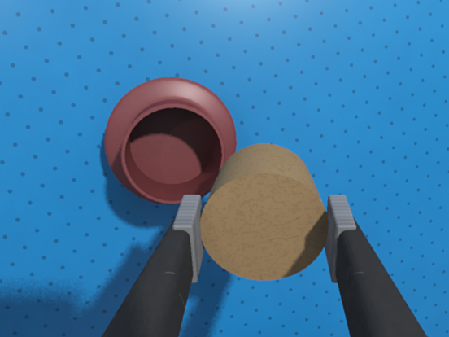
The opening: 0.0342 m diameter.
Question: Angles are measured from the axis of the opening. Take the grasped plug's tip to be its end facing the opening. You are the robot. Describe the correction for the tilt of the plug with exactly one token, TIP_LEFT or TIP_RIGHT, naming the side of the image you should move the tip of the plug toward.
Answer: TIP_LEFT
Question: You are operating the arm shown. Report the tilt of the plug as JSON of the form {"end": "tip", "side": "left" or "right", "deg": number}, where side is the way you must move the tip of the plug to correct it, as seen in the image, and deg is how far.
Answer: {"end": "tip", "side": "left", "deg": 13}
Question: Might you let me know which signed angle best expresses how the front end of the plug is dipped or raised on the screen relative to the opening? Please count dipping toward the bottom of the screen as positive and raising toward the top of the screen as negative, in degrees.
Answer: -14°
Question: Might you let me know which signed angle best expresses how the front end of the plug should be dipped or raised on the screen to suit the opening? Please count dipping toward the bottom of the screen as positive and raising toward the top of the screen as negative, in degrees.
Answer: +14°
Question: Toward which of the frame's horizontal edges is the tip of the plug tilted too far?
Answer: Toward the top edge
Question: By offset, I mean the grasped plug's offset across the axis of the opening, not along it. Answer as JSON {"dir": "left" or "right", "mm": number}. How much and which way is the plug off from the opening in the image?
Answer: {"dir": "right", "mm": 28}
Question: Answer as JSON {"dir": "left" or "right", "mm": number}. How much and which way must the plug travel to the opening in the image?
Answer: {"dir": "left", "mm": 28}
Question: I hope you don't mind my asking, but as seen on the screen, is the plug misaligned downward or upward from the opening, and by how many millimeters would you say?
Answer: Downward, 8 mm
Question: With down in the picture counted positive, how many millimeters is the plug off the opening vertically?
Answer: 8 mm
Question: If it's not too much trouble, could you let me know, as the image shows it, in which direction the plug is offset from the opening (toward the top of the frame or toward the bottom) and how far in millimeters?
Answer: Toward the bottom of the frame, 8 mm
